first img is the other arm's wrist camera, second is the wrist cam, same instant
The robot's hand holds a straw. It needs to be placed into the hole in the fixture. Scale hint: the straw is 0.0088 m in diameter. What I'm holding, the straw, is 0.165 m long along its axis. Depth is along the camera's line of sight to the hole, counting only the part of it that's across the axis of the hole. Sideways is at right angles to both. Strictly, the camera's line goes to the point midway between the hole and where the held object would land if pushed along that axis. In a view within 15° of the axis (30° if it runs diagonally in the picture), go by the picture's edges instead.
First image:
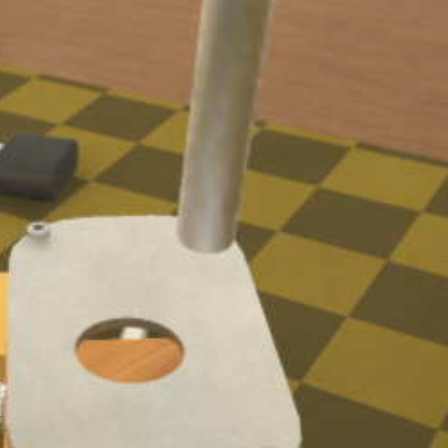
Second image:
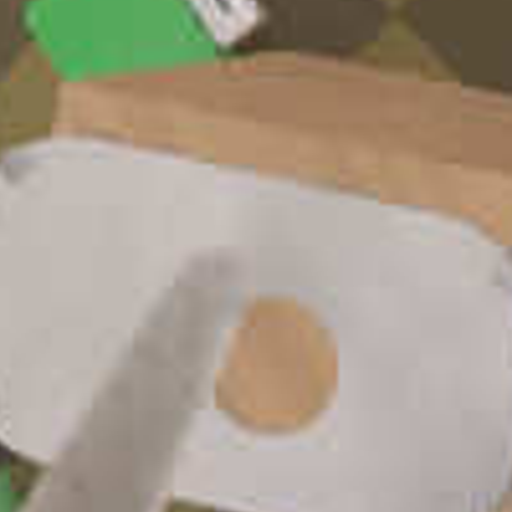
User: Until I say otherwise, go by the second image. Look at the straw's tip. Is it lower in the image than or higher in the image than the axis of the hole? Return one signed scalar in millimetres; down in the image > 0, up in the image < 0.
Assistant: -11.5

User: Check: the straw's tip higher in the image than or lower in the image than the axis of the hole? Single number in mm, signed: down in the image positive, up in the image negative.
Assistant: -11.5

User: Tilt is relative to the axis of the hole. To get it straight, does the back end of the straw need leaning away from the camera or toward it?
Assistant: Away from the camera

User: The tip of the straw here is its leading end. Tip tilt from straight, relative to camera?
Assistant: 12° away from the camera.

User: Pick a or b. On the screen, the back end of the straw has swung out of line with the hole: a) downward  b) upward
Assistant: a

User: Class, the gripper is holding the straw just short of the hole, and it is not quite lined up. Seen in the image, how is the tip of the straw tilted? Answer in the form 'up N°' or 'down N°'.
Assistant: up 7°
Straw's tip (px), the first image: [205, 233]
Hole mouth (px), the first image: [129, 349]
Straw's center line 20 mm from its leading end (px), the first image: [219, 131]
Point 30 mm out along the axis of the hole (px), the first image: [130, 180]
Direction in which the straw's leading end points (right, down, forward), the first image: [0.03, 0.76, 0.65]
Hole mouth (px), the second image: [271, 366]
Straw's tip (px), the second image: [211, 286]
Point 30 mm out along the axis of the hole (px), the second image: [190, 410]
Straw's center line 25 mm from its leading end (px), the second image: [192, 321]
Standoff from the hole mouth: 18.6 mm
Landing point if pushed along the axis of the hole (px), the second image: [260, 265]
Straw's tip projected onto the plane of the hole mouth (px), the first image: [201, 333]

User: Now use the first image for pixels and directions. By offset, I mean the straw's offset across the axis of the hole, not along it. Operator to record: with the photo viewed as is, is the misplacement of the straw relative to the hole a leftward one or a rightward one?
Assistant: Rightward
